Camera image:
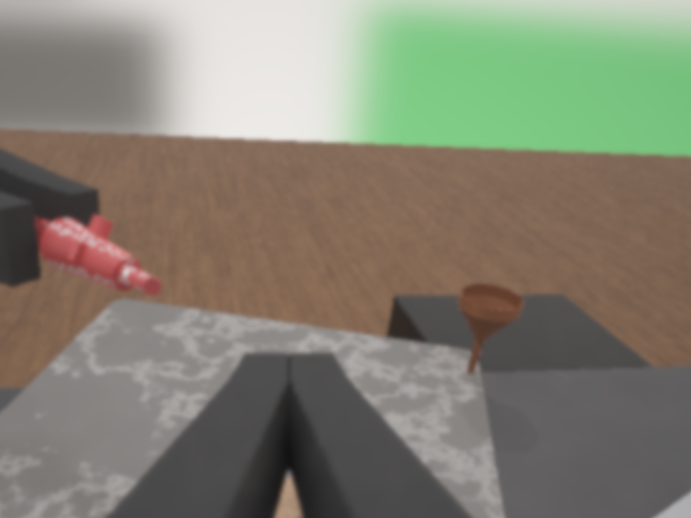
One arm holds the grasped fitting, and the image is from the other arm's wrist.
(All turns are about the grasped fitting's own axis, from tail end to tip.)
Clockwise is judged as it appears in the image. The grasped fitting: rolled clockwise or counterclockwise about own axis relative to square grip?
clockwise
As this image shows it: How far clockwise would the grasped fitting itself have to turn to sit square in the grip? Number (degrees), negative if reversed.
-31
